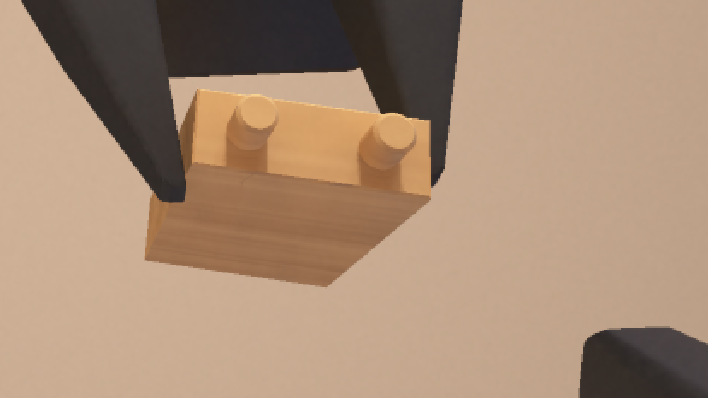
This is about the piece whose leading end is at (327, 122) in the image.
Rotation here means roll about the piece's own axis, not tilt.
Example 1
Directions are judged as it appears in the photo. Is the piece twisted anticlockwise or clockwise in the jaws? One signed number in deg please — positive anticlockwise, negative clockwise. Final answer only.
-12
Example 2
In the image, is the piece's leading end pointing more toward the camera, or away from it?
toward
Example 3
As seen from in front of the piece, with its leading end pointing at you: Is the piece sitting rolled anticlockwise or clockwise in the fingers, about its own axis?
clockwise
